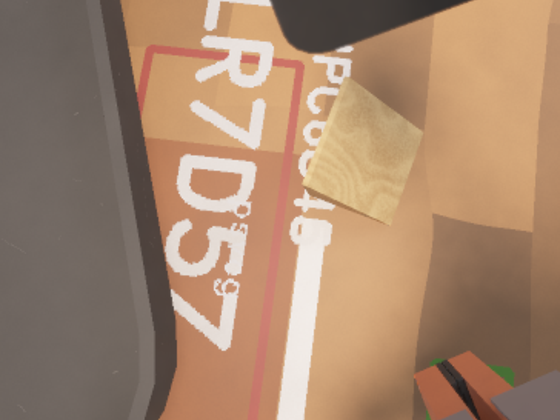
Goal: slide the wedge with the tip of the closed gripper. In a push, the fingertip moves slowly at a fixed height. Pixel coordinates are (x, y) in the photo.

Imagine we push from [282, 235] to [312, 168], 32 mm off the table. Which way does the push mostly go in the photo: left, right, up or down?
up

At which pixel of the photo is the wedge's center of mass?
[355, 154]

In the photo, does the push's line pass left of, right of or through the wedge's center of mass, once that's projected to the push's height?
Left of it

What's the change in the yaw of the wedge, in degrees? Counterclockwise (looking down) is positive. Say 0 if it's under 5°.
-22
